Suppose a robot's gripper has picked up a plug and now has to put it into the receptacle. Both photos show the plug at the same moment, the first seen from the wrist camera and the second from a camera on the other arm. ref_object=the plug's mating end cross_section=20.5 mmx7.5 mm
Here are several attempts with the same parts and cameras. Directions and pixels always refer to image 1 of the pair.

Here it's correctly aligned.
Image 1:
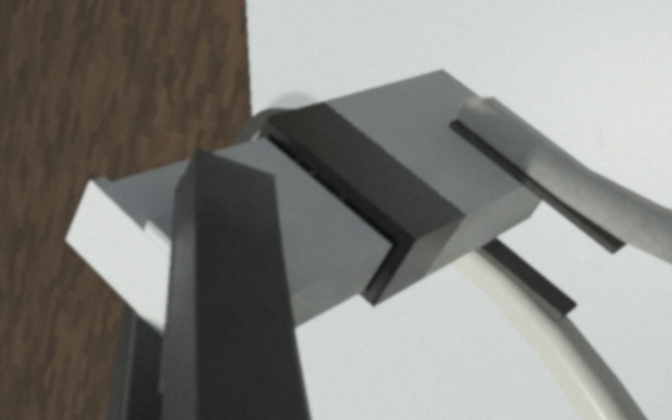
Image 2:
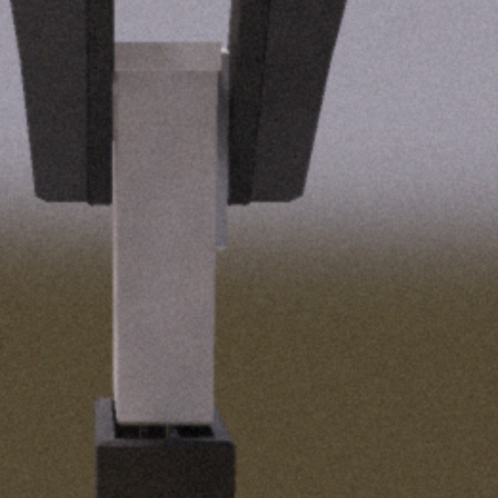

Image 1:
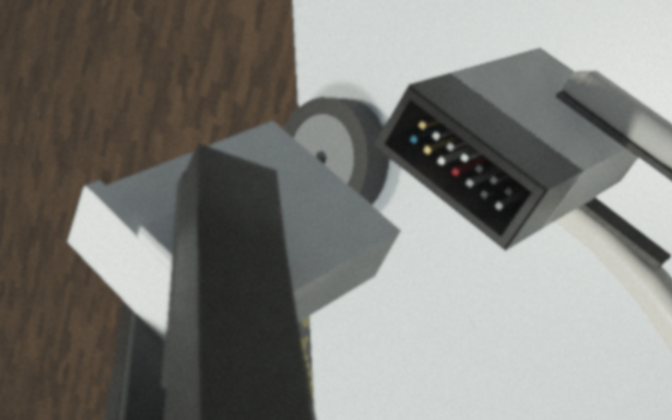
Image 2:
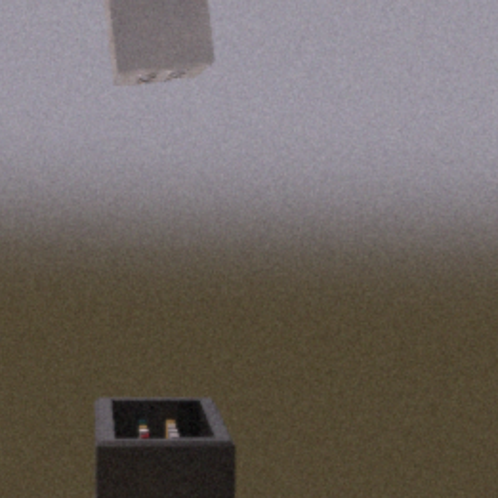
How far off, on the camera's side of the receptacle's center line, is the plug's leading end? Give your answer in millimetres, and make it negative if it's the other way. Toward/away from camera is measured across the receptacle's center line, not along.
-2

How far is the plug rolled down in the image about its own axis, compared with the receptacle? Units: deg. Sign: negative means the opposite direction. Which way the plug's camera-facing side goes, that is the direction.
0.0

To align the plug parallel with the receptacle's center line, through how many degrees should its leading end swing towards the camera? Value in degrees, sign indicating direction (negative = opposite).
-6.5
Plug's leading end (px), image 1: x=324, y=196
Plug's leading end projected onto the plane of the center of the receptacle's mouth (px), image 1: x=437, y=152
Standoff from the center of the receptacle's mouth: 28 mm

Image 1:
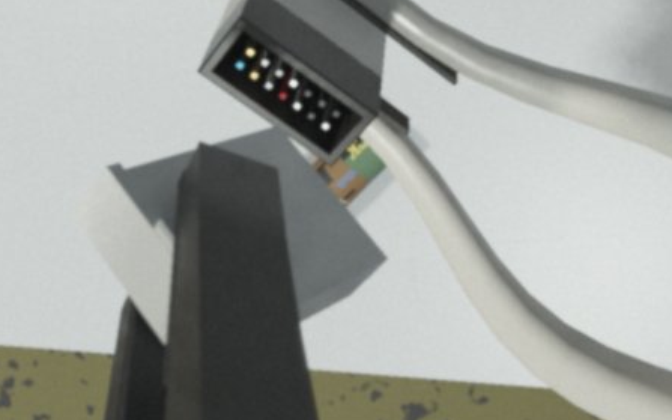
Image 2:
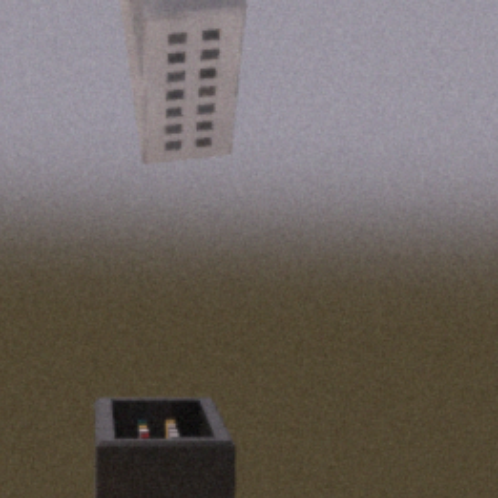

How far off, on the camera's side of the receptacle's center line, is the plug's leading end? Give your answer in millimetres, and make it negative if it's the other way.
-1

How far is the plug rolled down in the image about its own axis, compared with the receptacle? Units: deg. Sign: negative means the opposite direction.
-0.4

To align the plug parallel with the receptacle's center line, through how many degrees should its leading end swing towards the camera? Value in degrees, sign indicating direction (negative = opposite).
8.4
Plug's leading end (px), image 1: x=315, y=209
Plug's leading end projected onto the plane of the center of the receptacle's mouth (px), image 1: x=333, y=110
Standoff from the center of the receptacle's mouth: 26 mm

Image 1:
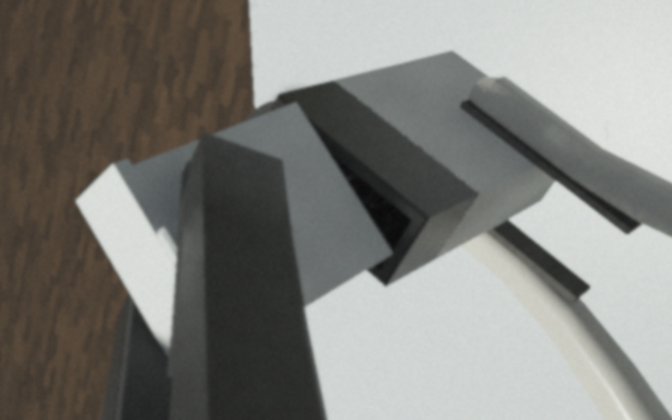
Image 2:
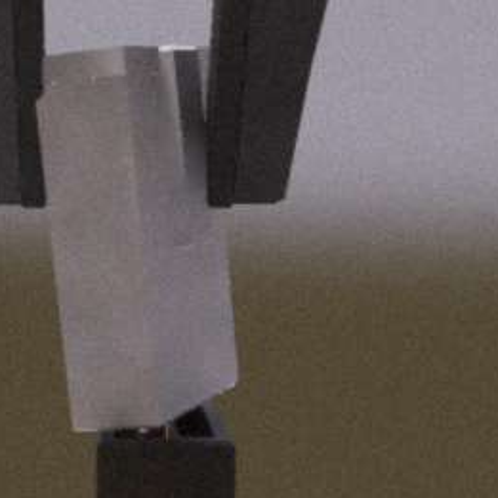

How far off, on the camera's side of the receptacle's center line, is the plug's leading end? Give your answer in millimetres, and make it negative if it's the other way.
0

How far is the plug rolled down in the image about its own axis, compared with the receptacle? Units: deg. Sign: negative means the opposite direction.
21.9

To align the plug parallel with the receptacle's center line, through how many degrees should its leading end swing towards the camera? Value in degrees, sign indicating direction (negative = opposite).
-5.1
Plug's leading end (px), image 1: x=325, y=191
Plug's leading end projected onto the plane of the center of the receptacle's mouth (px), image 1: x=329, y=189
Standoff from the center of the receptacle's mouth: 1 mm

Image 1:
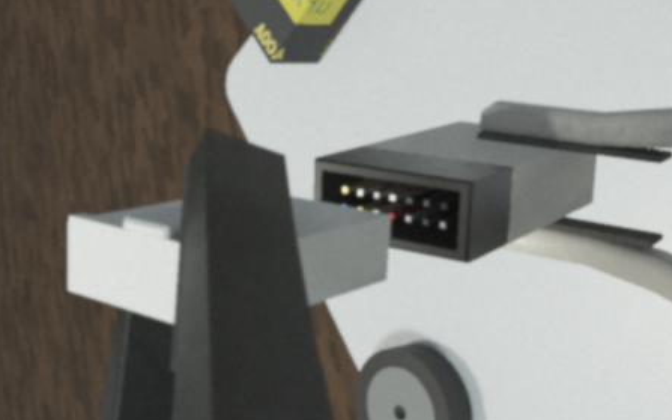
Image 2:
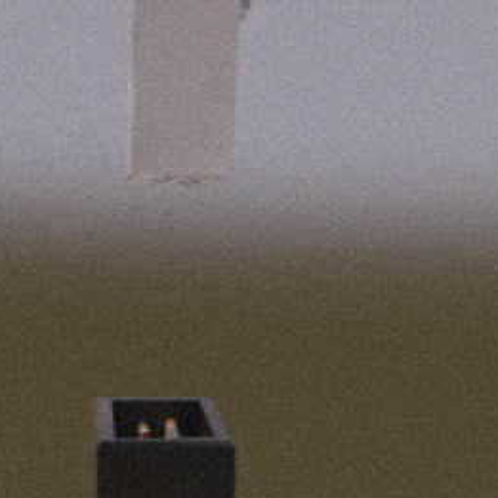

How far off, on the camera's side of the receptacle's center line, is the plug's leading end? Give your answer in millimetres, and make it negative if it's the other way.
2

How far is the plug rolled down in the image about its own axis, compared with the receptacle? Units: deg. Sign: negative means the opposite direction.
-0.1

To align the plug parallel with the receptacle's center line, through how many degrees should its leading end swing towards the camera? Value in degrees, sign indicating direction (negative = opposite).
-1.5
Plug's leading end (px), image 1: x=316, y=231
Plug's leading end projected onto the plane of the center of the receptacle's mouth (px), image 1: x=397, y=203
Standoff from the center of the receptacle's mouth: 20 mm
